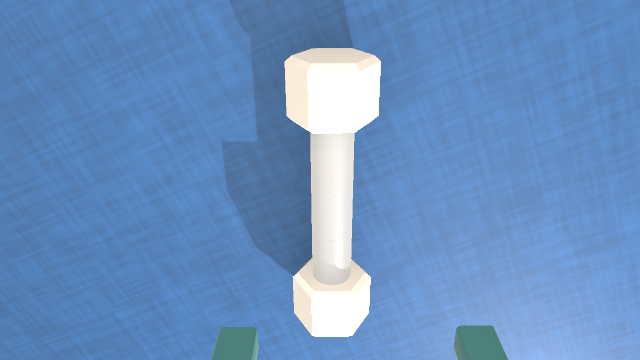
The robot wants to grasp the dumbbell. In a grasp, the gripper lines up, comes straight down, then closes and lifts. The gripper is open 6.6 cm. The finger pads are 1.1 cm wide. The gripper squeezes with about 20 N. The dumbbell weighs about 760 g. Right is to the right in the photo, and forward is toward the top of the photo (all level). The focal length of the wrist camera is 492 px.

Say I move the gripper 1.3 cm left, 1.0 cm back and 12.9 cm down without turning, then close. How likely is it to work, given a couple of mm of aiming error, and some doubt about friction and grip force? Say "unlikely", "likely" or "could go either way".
likely

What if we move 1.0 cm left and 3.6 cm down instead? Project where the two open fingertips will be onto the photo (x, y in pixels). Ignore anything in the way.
(244, 273) and (409, 272)
